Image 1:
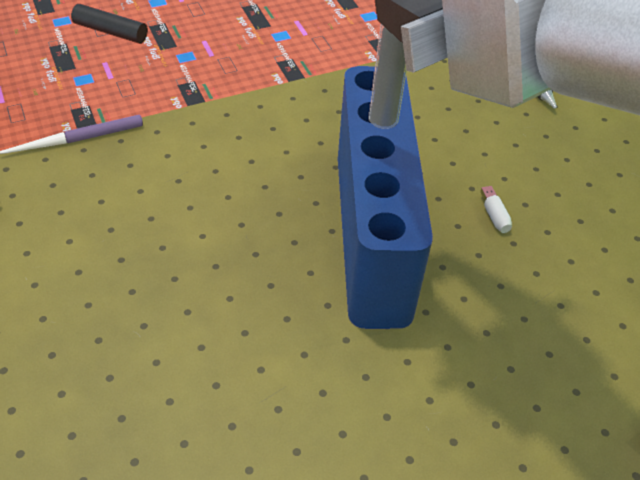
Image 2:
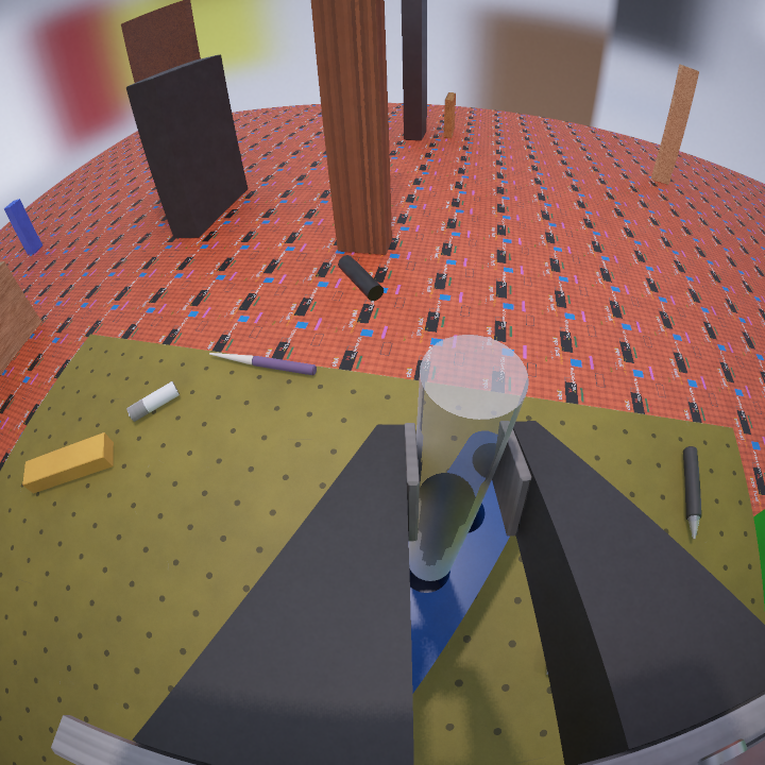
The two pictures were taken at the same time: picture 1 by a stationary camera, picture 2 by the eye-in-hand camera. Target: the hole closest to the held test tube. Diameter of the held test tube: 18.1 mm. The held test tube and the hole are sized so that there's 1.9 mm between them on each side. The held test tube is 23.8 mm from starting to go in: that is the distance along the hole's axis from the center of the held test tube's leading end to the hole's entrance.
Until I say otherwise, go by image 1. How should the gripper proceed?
It's lined up and straight, so push it straight in.
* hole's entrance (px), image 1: (377, 147)
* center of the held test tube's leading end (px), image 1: (383, 120)
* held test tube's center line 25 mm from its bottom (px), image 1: (388, 87)
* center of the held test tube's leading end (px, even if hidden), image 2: (430, 559)
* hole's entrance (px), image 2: (426, 569)
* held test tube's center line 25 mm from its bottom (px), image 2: (435, 541)
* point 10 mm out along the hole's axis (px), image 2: (427, 564)
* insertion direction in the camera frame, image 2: [0.03, 0.63, 0.77]
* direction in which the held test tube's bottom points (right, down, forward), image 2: [0.03, 0.63, 0.77]
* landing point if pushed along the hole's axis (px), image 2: (426, 573)
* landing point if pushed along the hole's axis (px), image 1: (379, 148)
